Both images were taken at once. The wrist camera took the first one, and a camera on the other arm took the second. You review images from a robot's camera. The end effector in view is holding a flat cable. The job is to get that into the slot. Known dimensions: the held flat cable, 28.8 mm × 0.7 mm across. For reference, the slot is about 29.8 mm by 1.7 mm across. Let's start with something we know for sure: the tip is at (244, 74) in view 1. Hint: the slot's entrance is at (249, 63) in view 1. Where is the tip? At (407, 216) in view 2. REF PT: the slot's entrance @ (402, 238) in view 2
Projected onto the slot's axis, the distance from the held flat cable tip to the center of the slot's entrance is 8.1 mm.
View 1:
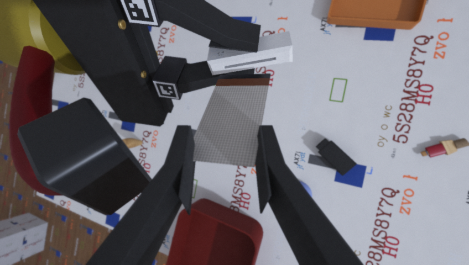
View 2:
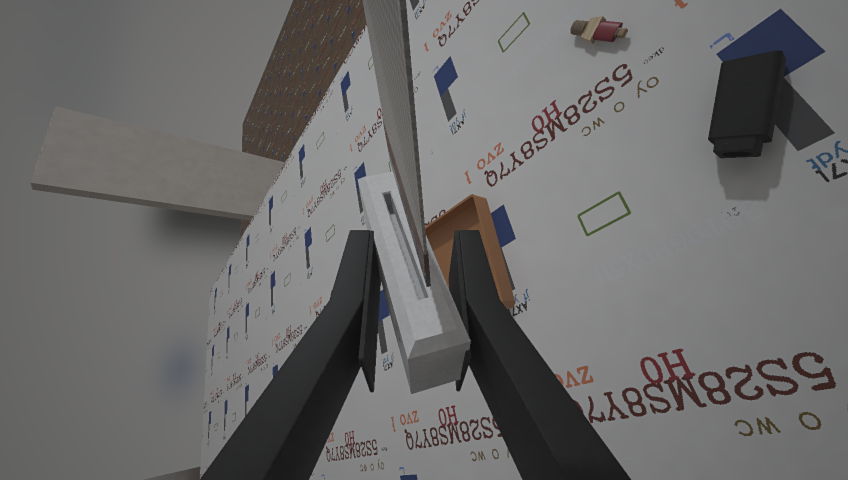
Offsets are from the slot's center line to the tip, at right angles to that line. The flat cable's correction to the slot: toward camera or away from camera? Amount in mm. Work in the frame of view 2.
Away from camera, 2.5 mm.
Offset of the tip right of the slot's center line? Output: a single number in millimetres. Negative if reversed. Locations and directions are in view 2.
1.3
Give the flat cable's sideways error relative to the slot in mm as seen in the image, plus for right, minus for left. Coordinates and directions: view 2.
+1.3 mm
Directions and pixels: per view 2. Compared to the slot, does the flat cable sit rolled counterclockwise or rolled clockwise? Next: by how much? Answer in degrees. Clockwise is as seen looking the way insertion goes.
clockwise, 2°
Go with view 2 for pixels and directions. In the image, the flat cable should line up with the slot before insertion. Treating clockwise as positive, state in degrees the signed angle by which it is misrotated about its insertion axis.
+2°
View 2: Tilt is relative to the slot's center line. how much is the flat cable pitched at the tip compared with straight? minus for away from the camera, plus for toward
-10°
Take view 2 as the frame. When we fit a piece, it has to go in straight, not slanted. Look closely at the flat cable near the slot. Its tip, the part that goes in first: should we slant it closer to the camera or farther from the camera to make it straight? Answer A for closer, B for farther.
A
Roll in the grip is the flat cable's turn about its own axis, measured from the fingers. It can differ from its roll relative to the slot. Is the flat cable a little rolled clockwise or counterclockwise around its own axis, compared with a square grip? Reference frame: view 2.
counterclockwise
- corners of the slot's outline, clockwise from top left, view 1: (223, 66), (275, 57), (275, 60), (224, 69)
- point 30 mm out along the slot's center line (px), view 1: (249, 102)
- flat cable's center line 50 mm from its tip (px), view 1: (221, 149)
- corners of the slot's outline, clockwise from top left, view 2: (382, 193), (390, 191), (428, 296), (419, 299)
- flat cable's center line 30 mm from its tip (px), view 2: (384, 55)
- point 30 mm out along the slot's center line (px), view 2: (391, 91)
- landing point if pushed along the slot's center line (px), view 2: (409, 247)
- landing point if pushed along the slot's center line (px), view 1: (244, 65)
